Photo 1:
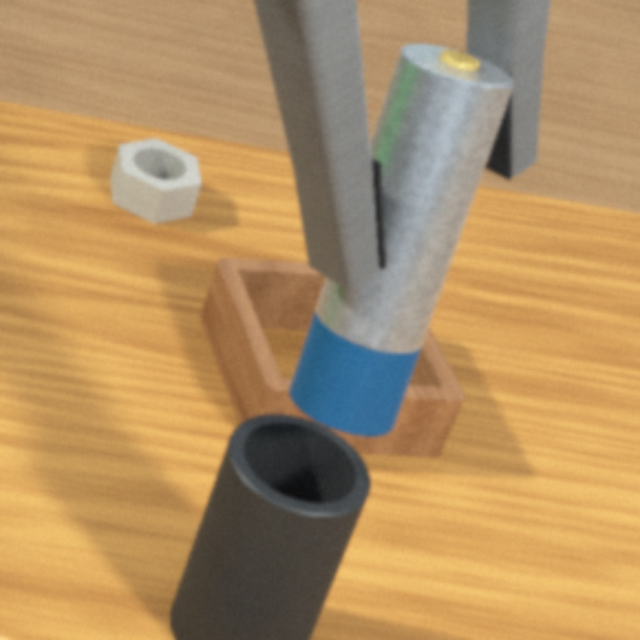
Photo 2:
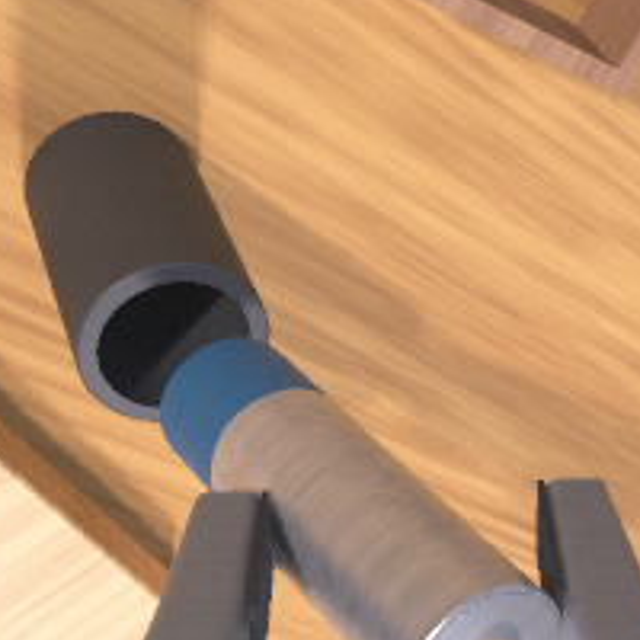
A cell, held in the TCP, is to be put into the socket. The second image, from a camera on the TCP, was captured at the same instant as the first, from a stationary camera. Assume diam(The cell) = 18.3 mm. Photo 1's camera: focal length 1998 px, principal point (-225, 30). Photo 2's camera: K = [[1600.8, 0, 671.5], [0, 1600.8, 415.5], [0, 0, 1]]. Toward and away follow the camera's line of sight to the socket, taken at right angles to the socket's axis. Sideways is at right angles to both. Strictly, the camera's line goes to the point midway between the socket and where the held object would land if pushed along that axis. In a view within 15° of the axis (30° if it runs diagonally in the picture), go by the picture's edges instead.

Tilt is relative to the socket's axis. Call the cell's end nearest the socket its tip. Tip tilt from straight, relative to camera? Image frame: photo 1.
13° toward the camera.
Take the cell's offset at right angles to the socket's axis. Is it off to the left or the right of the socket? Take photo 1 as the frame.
right
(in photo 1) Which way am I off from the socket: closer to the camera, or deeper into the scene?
Deeper into the scene.
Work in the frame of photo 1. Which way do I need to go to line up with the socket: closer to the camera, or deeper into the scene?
Closer to the camera.
